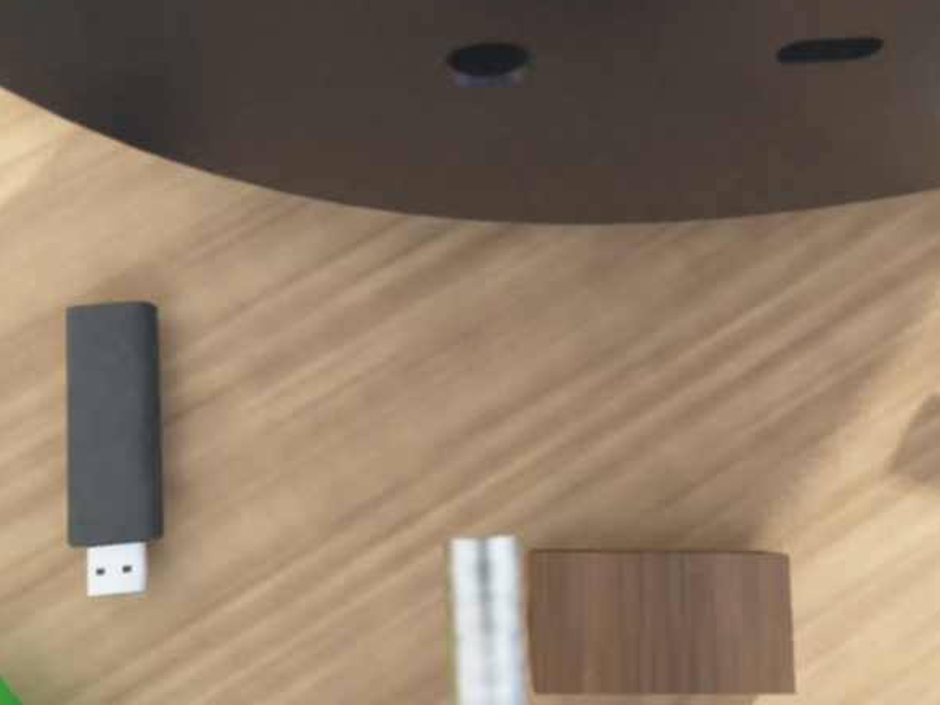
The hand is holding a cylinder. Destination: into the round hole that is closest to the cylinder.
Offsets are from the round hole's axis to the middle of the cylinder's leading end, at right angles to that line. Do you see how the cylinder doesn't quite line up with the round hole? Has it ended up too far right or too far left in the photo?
It's ended up too far left.

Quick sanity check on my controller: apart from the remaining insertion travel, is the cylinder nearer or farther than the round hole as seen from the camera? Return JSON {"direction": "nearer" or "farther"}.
{"direction": "farther"}

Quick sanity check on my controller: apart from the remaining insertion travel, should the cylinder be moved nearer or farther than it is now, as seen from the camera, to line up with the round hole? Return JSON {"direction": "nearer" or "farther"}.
{"direction": "nearer"}
